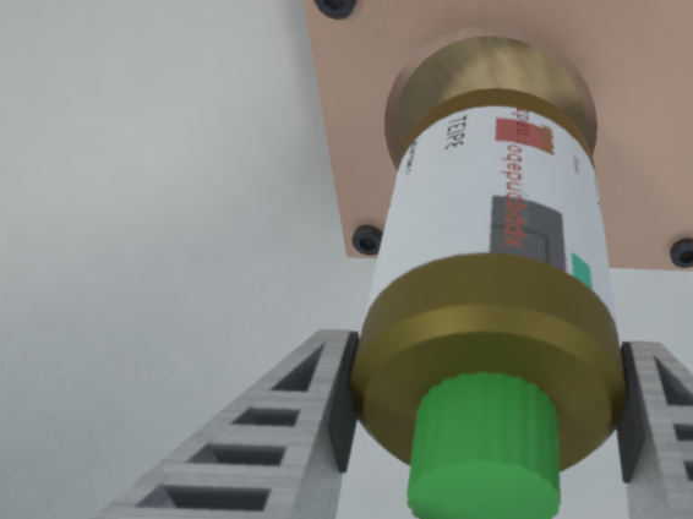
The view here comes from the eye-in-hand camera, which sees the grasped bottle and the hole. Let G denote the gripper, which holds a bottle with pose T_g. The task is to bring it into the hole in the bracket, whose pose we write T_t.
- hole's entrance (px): (490, 137)
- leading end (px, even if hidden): (497, 177)
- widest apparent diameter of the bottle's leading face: 170 px
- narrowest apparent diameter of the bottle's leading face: 150 px
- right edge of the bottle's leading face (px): (581, 182)
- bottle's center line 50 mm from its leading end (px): (488, 391)
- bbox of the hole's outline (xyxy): [395, 38, 586, 217]
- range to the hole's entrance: 13.2 cm
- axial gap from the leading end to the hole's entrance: 11.1 mm
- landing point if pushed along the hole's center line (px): (498, 145)
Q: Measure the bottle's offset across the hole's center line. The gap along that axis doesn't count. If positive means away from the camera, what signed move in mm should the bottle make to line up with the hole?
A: -1.6 mm
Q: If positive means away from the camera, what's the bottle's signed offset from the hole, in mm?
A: +1.6 mm
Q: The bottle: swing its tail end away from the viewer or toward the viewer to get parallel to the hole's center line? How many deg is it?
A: 0°
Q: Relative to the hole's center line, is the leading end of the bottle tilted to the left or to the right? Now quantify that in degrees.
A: 0°
